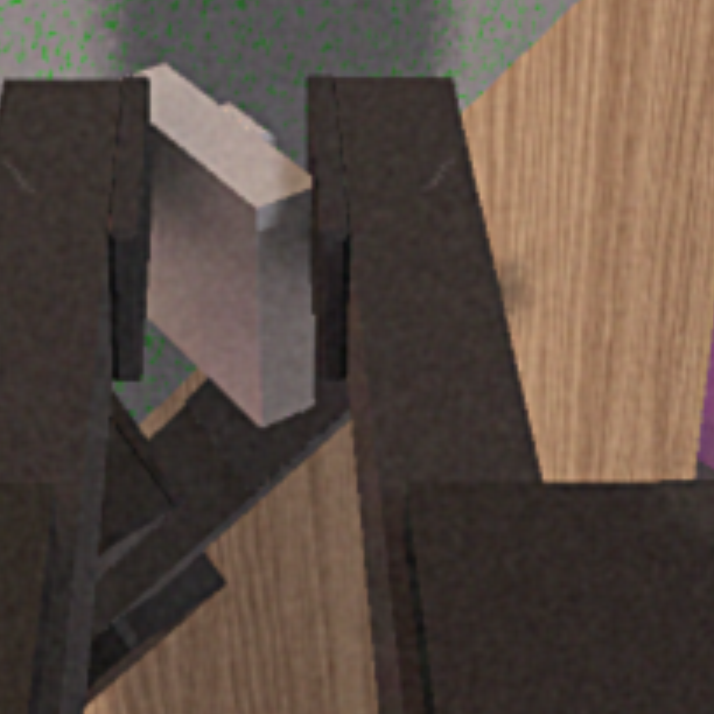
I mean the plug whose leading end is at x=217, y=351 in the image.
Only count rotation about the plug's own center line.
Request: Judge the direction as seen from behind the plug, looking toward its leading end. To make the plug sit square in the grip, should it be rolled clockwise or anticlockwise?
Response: clockwise
